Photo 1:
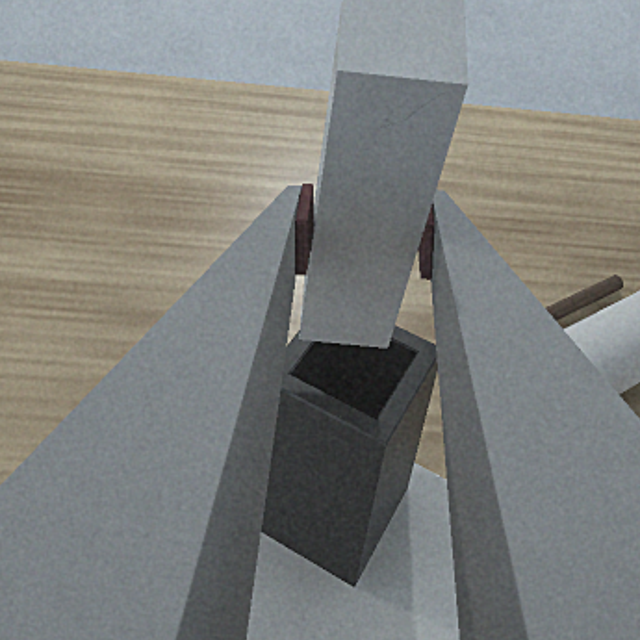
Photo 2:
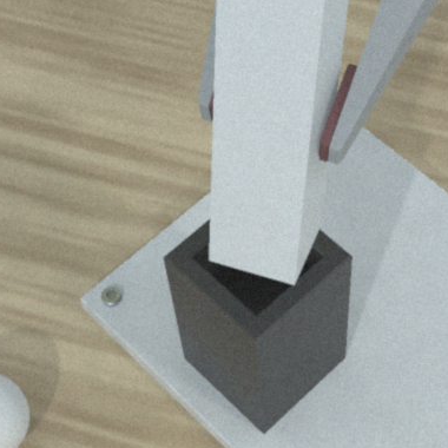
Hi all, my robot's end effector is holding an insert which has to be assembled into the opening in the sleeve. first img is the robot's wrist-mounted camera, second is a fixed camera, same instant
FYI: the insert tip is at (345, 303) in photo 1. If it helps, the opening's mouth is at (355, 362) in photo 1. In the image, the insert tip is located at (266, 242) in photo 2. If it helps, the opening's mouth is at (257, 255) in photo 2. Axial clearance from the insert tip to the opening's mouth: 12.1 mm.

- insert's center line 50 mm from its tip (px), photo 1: (380, 138)
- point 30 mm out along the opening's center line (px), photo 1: (375, 247)
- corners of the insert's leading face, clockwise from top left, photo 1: (306, 261), (389, 269), (387, 348), (298, 339)
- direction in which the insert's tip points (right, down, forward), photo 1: [-0.11, 0.66, 0.74]
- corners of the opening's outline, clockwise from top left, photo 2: (192, 256), (258, 200), (323, 255), (256, 314)
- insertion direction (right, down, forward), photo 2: [0.03, 0.52, 0.86]
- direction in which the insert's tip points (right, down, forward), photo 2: [-0.06, 0.71, 0.70]
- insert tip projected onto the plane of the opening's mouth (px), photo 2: (267, 274)
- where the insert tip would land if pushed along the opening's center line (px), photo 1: (338, 347)
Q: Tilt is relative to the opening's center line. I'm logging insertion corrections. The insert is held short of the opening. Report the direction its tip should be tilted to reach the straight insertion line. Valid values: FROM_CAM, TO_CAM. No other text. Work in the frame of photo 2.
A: FROM_CAM
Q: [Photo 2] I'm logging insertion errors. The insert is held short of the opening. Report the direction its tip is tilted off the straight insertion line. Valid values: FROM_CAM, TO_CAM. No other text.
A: TO_CAM
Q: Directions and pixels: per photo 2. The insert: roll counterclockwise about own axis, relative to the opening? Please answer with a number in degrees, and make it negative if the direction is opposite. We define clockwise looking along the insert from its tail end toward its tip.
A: 27
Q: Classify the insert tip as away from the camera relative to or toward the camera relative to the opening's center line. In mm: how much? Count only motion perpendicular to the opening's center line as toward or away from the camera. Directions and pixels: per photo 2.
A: toward, 4 mm
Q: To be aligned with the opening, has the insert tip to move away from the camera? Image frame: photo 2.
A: yes
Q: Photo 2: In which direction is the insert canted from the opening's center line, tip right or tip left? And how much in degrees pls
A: left, 5°
